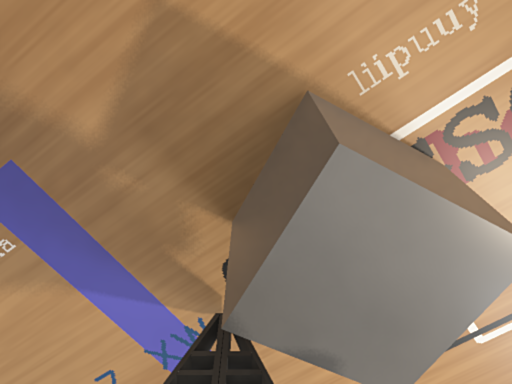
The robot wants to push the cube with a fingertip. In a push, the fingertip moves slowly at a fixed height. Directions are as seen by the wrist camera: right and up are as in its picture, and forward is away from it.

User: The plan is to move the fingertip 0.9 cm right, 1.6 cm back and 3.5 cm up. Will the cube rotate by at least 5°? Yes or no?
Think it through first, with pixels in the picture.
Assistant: The push goes from [226, 322] to [254, 220].
In the picture, it goes mostly up.
The center of mass is at [349, 232]. Projected to the push's height, it's at [337, 202].
The push's line passes left of the center of mass.
Pushing up, left of the center of mass, turns it clockwise.
Answer: Yes

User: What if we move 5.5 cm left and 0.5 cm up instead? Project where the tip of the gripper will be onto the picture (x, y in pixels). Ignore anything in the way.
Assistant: [60, 305]
